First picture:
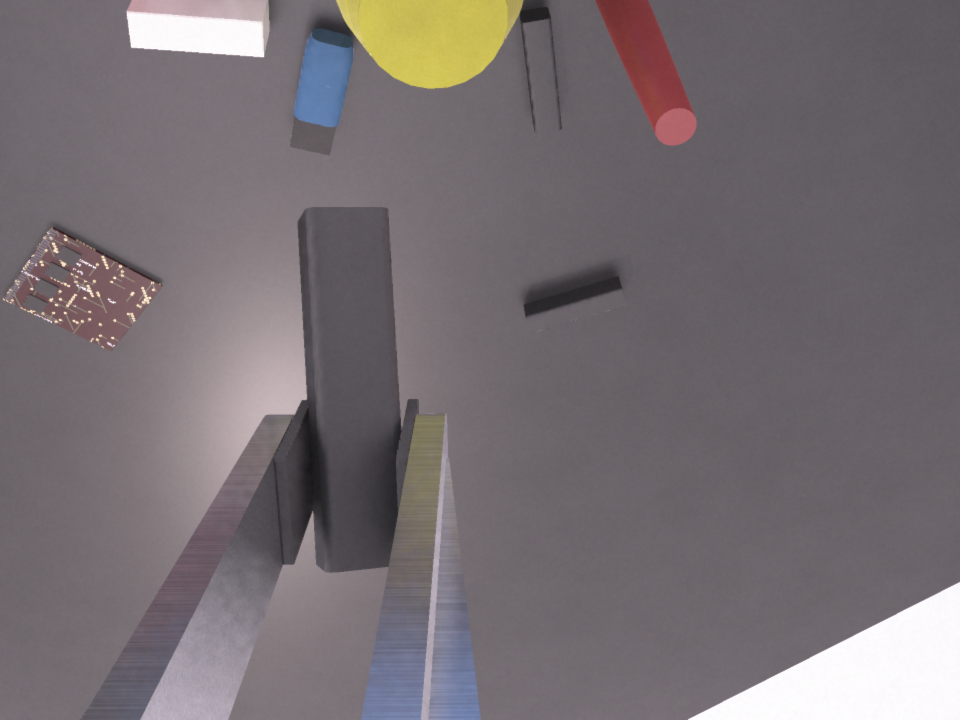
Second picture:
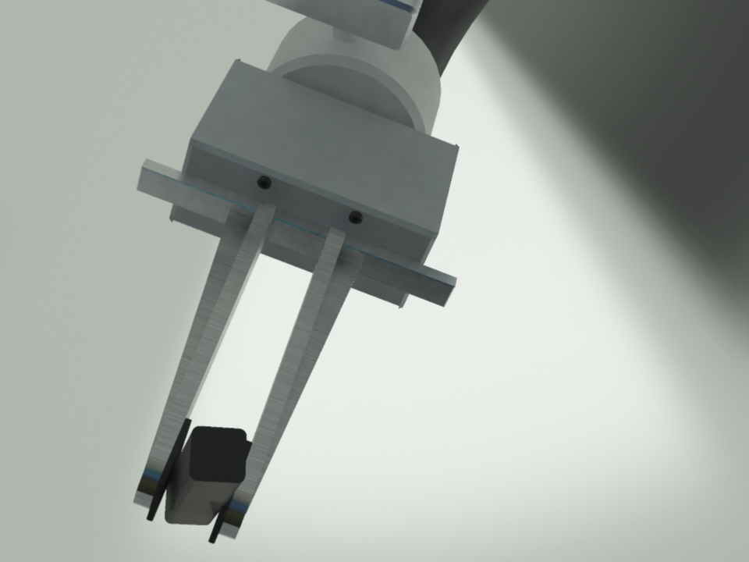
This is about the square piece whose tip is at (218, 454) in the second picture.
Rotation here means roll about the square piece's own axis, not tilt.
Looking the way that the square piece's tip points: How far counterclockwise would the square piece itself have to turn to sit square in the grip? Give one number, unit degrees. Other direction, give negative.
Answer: 18
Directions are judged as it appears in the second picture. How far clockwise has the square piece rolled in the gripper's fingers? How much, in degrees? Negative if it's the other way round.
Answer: -18
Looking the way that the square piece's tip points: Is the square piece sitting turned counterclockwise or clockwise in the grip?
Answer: Clockwise
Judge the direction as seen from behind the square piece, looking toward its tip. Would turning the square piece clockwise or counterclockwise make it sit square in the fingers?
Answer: Counterclockwise
